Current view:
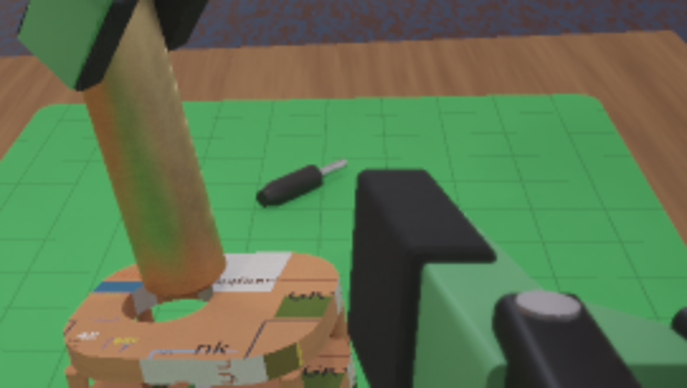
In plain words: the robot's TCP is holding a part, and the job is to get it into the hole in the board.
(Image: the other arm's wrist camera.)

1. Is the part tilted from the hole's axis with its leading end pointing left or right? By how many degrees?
right, 4°
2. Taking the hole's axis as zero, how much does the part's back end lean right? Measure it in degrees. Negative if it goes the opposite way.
-4
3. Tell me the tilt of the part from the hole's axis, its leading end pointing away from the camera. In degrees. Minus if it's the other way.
2
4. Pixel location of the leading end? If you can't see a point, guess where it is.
(186, 279)
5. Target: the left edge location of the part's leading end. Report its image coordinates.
(152, 289)
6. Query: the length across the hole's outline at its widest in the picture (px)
94 px
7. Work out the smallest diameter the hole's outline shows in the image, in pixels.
42 px
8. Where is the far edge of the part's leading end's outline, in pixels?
(182, 264)
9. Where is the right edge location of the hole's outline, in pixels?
(213, 288)
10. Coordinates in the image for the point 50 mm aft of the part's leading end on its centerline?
(131, 96)
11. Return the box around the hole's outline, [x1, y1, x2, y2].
[121, 276, 213, 322]
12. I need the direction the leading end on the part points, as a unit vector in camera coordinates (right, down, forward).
[0.27, 0.88, 0.39]
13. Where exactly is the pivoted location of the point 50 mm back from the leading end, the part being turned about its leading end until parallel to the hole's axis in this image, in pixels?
(145, 90)
